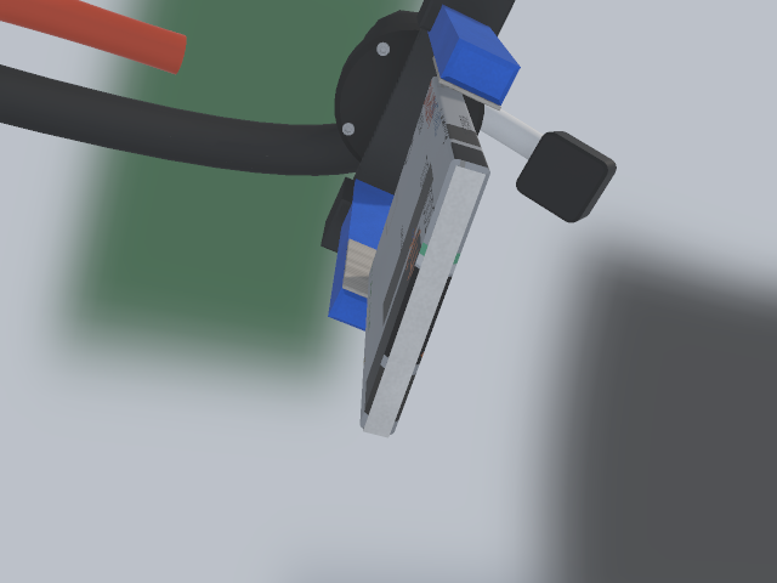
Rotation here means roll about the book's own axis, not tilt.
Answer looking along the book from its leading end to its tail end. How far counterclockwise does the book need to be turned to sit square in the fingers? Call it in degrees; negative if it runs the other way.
-7
